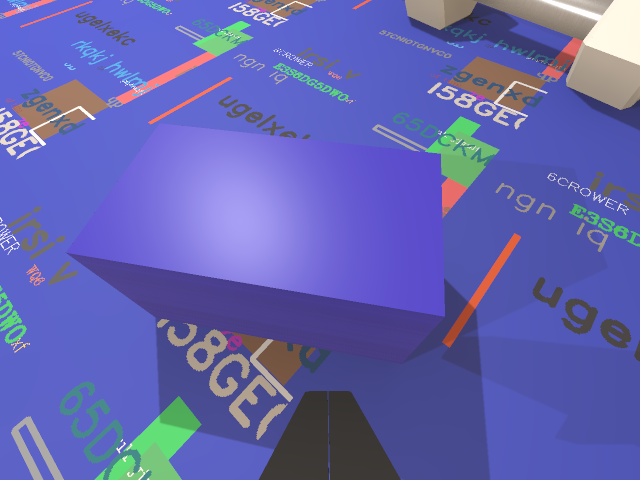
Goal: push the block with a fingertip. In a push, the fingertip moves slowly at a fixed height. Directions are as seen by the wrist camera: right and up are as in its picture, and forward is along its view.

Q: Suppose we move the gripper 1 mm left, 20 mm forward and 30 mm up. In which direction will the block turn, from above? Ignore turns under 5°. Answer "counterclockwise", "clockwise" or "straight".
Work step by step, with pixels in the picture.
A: The push goes from (328, 399) to (322, 276).
In the picture, it goes mostly up.
The center of mass is at (281, 245). Projected to the push's height, it's at (280, 238).
The push's line passes right of the center of mass.
Pushing up, right of the center of mass, turns it counterclockwise.
Answer: counterclockwise

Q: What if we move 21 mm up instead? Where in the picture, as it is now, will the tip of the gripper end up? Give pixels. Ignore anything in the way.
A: (328, 319)

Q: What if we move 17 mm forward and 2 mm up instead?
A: (326, 366)

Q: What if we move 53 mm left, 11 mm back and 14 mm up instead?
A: (99, 364)

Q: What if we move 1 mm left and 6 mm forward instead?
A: (323, 388)

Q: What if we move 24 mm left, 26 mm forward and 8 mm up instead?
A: (257, 337)

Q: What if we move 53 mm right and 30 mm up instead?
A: (525, 287)

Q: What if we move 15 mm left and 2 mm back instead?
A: (270, 403)
